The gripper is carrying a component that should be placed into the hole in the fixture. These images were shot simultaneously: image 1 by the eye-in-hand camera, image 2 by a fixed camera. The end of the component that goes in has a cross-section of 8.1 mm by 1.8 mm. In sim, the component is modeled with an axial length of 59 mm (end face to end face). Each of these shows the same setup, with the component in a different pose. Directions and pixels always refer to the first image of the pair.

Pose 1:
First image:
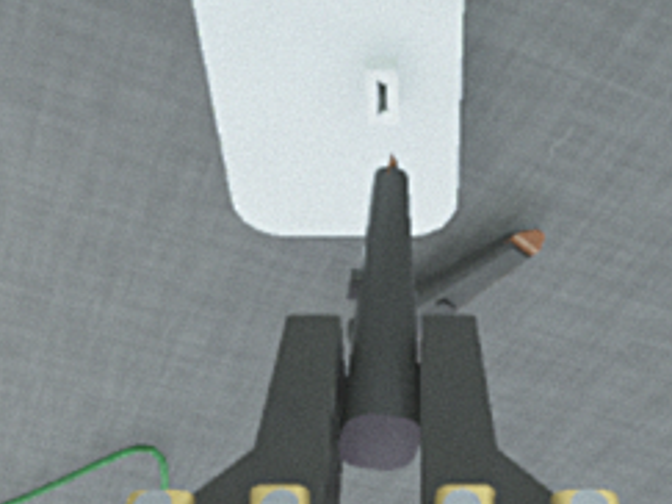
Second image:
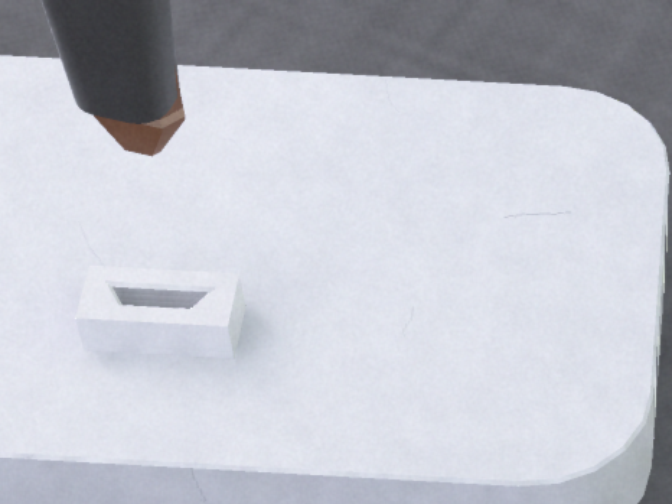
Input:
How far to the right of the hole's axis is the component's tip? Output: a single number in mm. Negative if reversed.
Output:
2
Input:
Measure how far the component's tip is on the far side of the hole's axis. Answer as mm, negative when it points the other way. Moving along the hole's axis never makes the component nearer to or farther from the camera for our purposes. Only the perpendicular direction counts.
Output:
-2
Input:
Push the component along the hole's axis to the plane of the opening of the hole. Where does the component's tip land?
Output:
(393, 89)

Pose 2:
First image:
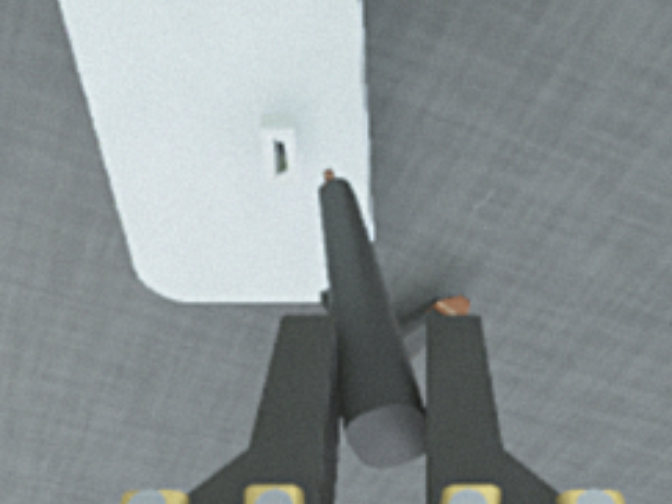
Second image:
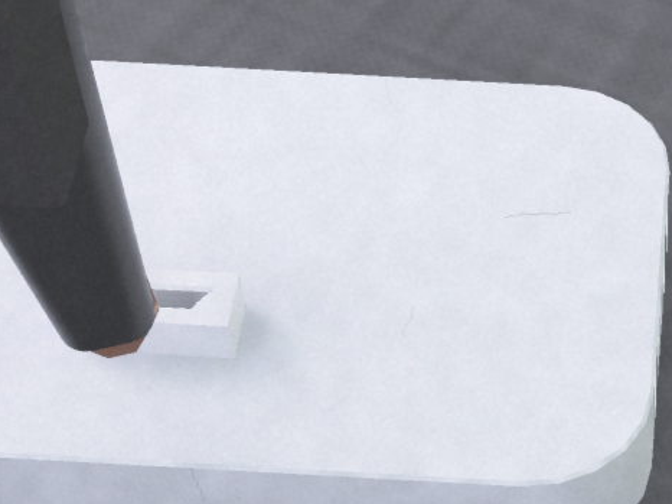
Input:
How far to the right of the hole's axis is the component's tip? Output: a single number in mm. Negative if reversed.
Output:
10
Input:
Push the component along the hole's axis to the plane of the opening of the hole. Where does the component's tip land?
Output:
(334, 160)

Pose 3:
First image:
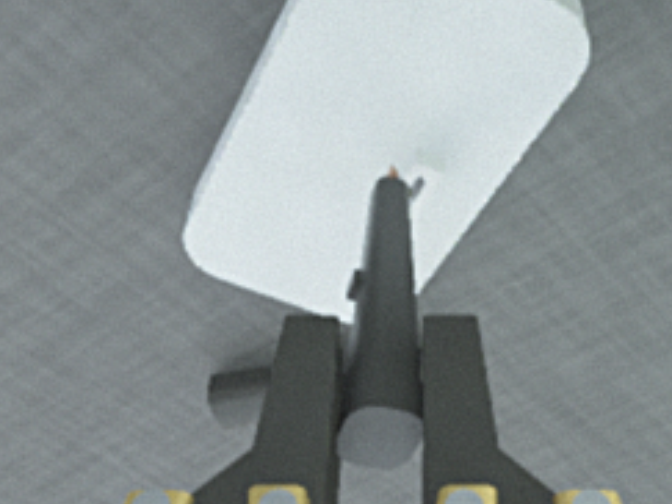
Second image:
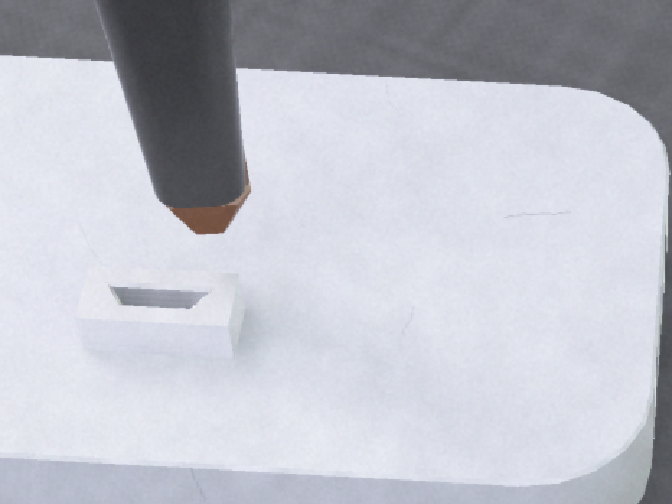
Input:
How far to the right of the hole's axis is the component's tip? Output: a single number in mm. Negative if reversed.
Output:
-4
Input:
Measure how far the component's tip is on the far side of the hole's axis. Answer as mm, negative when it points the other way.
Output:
-6
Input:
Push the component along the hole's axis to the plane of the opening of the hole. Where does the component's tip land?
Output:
(390, 166)
